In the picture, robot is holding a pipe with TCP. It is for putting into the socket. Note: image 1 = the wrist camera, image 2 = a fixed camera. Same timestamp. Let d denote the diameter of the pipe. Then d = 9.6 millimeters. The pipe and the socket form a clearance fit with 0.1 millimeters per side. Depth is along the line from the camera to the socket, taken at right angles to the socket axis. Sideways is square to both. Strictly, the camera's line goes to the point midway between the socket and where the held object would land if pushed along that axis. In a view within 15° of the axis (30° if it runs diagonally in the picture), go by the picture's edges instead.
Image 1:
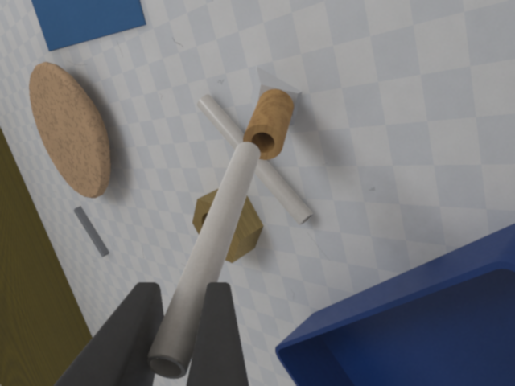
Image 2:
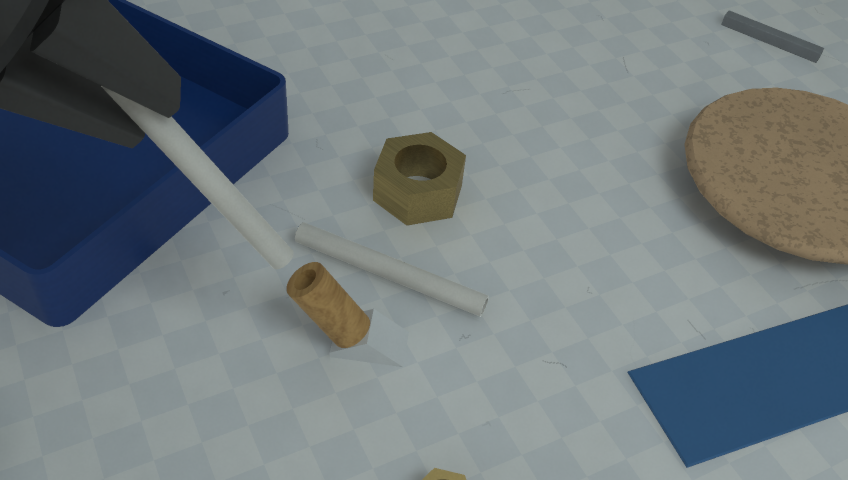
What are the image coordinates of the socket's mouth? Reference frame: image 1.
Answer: (262, 142)

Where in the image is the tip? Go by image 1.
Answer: (247, 152)

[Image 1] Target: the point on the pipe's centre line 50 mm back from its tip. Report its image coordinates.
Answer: (212, 244)

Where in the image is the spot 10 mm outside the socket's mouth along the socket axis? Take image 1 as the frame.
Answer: (258, 155)

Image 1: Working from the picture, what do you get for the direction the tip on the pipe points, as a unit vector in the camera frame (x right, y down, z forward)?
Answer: [0.19, -0.61, 0.77]

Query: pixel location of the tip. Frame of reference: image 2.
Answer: (282, 258)

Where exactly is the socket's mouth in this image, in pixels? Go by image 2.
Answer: (305, 279)

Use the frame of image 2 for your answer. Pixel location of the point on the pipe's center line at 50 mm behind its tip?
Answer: (195, 164)

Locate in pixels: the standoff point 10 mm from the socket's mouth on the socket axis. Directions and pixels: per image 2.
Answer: (290, 263)

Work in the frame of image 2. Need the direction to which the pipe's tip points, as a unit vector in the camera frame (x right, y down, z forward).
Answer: [0.48, 0.63, 0.61]

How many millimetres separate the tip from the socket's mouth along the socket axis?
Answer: 17.7 mm

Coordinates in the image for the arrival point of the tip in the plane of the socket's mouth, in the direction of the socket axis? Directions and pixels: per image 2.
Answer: (309, 288)

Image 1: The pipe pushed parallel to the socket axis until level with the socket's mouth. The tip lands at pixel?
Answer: (256, 129)

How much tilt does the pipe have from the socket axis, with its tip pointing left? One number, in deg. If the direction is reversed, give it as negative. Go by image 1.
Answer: 0

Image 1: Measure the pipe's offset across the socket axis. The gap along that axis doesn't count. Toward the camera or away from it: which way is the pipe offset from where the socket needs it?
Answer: Toward

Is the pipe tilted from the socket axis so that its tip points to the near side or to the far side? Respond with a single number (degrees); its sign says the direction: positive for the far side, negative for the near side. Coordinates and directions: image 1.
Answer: 0
